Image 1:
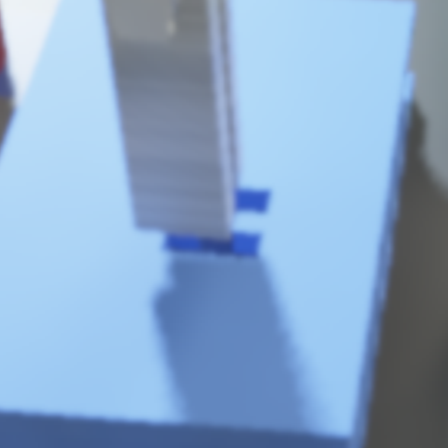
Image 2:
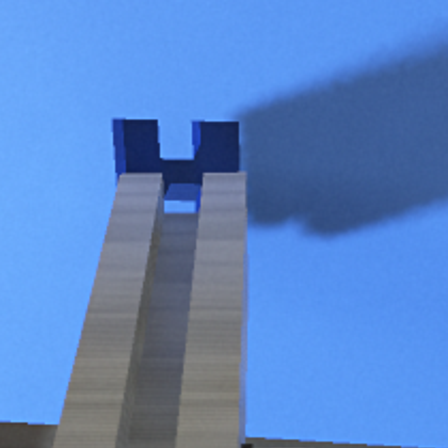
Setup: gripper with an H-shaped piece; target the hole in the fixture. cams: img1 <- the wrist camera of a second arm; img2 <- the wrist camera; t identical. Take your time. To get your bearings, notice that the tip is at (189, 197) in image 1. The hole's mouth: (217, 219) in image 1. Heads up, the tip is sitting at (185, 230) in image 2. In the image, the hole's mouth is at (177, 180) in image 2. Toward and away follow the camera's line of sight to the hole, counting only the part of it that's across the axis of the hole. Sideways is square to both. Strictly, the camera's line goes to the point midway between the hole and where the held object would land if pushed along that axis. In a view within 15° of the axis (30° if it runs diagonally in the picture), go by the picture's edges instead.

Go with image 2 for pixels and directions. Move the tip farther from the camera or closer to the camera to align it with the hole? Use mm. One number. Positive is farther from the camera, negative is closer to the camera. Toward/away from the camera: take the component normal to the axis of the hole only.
-2.7

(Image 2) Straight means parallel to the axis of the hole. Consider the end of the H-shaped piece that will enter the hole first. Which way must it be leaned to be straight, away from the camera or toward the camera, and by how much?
Toward the camera, 4°

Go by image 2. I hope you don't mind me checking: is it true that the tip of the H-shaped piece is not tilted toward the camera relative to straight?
Yes

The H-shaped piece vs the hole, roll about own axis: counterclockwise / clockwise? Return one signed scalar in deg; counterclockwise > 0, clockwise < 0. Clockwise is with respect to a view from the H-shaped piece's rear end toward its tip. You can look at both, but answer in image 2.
0

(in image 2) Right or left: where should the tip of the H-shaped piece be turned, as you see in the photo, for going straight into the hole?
right

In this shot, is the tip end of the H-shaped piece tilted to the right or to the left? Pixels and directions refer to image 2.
It's tilted to the left.
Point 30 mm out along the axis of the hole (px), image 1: (206, 90)
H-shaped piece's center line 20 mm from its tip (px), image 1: (181, 121)
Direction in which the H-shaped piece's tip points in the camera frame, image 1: [-0.07, 0.62, 0.78]
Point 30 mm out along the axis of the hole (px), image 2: (129, 285)
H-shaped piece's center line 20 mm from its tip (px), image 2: (176, 302)
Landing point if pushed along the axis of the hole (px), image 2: (195, 207)
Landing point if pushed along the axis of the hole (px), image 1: (192, 227)
